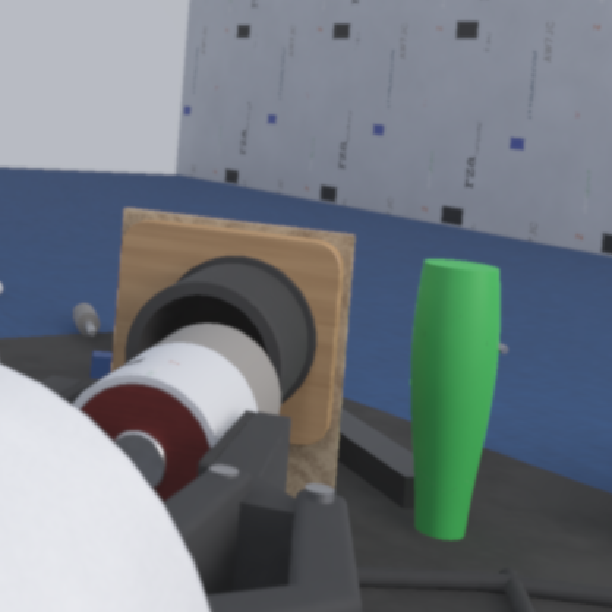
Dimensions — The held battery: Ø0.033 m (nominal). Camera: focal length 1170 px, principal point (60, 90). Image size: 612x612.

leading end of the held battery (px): (212, 392)
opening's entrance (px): (201, 362)
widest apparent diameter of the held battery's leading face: 142 px
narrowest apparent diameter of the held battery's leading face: 129 px
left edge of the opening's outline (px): (137, 357)
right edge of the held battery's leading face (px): (280, 397)
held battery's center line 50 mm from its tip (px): (153, 446)
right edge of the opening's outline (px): (268, 367)
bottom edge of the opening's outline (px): (201, 429)
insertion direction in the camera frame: [0.36, 0.02, 0.93]
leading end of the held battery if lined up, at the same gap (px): (186, 373)
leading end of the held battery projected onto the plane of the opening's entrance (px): (226, 379)

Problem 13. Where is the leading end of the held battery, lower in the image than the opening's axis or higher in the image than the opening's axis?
lower

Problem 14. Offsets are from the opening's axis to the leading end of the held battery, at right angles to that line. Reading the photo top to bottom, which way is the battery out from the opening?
Toward the bottom

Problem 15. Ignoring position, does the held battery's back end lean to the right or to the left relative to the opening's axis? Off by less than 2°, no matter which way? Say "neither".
neither

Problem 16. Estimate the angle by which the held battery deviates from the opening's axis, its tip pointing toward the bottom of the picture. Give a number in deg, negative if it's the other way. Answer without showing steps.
0.0
